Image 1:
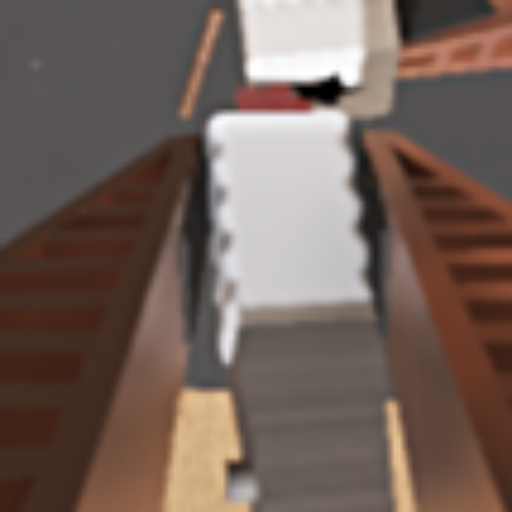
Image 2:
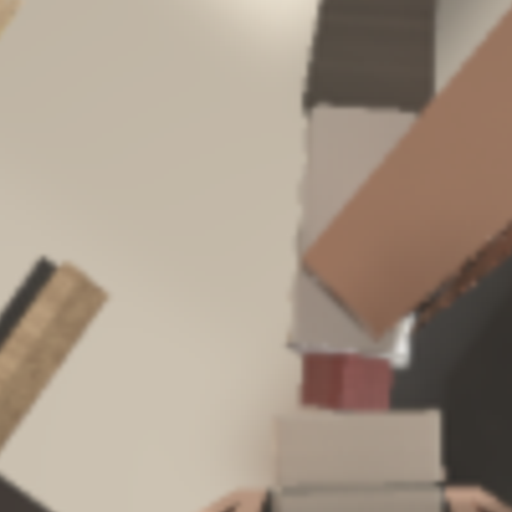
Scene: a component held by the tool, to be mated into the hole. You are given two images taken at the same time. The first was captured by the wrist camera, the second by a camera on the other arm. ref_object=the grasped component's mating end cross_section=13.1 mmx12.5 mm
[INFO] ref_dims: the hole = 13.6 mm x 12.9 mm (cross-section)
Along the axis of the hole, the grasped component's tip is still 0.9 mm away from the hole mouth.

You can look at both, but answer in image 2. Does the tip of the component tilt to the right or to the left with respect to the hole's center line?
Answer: left
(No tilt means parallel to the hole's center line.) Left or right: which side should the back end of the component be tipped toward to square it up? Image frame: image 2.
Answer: Left
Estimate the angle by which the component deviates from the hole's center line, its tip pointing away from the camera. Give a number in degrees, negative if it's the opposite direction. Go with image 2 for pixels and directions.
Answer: 0
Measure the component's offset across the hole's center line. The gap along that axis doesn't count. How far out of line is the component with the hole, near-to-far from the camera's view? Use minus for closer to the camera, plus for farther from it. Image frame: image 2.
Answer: +8.8 mm
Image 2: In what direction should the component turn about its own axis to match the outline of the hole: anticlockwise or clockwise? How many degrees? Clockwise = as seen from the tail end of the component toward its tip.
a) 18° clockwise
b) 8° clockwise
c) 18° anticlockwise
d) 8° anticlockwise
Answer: d
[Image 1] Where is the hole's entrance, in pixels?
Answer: (323, 91)
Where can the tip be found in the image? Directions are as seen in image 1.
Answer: (268, 102)
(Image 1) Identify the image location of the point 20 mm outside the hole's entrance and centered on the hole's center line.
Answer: (340, 207)
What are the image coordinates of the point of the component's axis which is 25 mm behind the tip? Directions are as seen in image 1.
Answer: (286, 243)
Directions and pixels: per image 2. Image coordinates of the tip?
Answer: (344, 410)
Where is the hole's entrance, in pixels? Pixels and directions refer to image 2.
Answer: (351, 415)
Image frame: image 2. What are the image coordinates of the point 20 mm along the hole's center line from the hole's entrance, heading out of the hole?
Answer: (347, 270)
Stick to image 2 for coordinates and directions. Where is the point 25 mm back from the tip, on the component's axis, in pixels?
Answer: (360, 240)
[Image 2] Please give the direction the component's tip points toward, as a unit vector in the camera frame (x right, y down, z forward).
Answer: [-0.10, 0.99, 0.05]
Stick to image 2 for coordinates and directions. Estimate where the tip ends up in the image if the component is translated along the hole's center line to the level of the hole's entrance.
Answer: (344, 416)
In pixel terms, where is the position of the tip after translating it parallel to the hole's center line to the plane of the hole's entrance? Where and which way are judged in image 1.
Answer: (268, 97)
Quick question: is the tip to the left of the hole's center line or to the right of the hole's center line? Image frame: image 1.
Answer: left
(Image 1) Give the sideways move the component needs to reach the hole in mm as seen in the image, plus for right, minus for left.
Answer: +8.8 mm
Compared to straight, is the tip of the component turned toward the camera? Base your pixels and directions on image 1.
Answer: No
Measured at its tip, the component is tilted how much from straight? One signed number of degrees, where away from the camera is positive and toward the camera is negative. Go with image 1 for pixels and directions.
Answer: +7°
